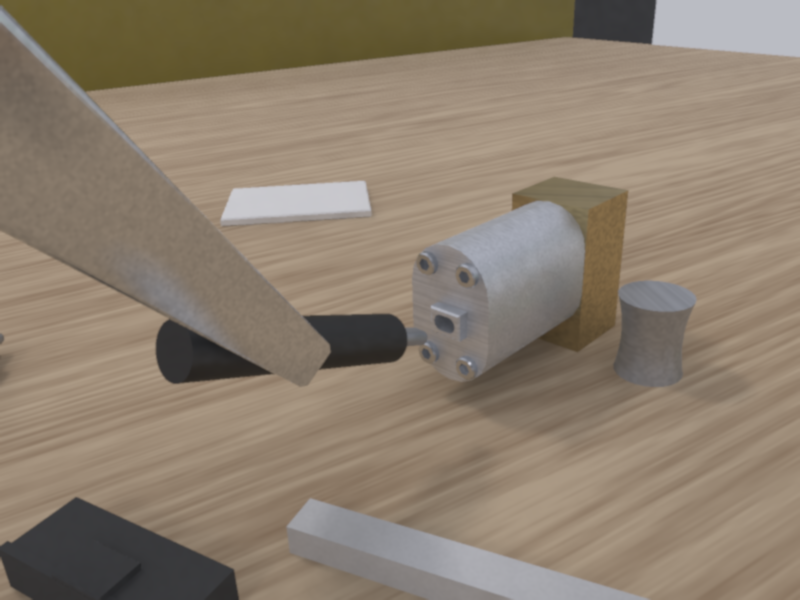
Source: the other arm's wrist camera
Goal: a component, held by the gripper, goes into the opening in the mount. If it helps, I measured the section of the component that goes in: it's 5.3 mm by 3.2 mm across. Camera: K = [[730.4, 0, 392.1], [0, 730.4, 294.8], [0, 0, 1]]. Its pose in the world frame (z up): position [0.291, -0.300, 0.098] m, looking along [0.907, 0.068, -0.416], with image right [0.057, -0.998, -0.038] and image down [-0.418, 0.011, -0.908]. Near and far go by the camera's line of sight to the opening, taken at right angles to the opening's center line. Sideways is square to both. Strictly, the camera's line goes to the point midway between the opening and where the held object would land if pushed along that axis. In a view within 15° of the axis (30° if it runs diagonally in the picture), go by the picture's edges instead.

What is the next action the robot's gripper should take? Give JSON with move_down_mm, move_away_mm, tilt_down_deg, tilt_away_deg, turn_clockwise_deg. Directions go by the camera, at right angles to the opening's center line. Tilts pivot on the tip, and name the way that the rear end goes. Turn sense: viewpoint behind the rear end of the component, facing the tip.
{"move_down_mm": 0.3, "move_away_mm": 2.4, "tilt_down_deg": 16, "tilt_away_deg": 12, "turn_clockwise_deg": 0}
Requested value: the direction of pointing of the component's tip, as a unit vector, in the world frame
[0.71, -0.62, -0.34]
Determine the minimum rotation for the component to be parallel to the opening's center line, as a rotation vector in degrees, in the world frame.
[-13, -15, 1]
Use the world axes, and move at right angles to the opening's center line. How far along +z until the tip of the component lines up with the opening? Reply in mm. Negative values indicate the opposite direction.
-2
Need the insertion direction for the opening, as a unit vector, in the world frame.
[0.76, -0.65, 0.00]
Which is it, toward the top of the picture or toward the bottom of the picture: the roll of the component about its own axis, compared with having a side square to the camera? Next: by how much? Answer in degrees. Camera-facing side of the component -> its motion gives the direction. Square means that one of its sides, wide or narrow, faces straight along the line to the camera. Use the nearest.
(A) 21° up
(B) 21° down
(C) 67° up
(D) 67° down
B
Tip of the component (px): [419, 336]
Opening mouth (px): [444, 324]
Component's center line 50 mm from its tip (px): [226, 348]
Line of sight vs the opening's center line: 47°
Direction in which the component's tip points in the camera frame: [0.67, 0.00, 0.74]
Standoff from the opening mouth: 10 mm
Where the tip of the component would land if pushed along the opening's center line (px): [450, 319]
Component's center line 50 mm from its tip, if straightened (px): [227, 440]
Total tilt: 20°
